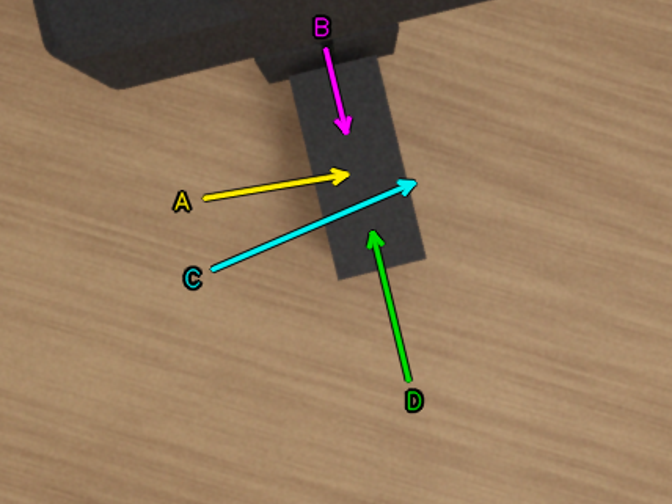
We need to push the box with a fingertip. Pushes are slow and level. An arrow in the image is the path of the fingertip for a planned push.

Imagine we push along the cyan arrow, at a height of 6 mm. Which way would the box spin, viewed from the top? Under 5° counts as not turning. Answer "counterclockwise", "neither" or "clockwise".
counterclockwise
